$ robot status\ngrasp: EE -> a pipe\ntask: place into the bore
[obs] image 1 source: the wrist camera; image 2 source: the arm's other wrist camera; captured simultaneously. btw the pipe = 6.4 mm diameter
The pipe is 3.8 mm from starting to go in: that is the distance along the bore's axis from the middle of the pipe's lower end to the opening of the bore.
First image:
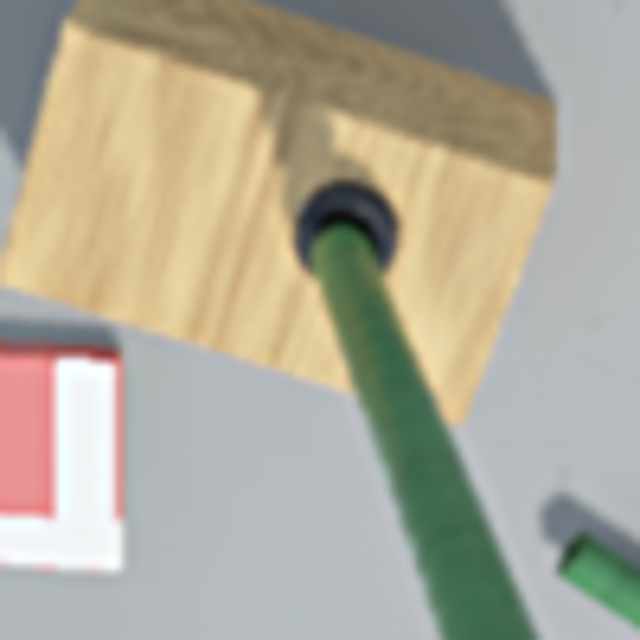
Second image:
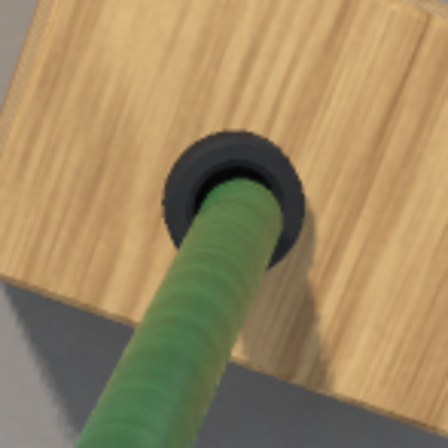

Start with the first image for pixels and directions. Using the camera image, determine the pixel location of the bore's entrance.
(344, 243)
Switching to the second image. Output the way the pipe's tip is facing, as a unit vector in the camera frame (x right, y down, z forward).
[0.22, -0.48, 0.85]
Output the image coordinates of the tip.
(240, 221)
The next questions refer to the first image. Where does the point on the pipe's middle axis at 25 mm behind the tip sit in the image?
(376, 347)
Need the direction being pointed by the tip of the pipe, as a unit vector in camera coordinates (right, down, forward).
[-0.22, -0.29, 0.93]
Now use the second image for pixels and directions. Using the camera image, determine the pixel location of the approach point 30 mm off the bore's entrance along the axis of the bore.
(279, 300)
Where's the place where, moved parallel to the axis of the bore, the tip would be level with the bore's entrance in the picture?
(235, 211)
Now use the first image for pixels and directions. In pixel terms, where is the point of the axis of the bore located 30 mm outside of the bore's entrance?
(312, 377)
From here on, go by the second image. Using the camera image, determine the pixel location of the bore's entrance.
(235, 210)
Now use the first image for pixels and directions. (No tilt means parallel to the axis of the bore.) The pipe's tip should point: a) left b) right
b
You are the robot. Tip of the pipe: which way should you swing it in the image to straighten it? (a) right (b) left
a
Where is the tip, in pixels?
(341, 258)
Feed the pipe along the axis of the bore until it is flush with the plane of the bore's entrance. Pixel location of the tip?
(344, 242)
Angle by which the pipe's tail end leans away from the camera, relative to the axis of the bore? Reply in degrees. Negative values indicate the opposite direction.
-8
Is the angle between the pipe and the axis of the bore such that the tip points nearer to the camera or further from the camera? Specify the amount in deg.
8° further
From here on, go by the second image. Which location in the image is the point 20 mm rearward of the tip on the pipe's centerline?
(202, 301)
